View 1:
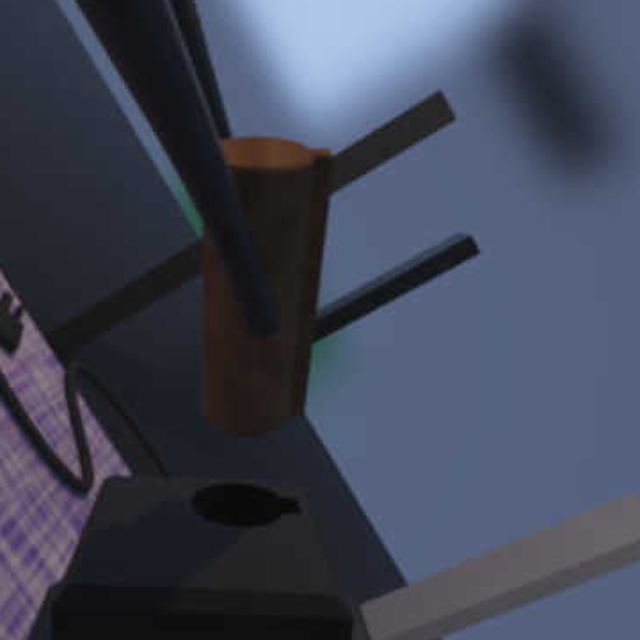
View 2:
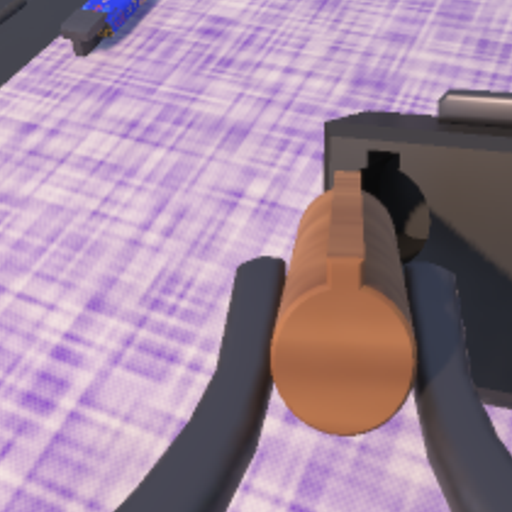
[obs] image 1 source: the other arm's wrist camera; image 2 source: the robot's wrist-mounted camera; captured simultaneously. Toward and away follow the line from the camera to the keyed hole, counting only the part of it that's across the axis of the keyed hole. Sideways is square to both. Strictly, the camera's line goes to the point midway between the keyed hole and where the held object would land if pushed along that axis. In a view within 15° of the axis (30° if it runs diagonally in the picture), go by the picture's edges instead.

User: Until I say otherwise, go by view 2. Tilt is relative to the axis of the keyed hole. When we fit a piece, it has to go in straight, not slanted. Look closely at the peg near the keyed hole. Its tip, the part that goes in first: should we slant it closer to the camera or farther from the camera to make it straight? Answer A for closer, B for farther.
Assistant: A
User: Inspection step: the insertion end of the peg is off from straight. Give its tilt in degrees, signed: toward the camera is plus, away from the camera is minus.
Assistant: -17°
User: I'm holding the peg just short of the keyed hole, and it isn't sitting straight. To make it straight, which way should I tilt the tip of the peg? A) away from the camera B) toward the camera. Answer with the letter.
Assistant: B
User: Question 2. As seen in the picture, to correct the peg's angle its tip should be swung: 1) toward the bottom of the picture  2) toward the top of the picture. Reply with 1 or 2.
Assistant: 1
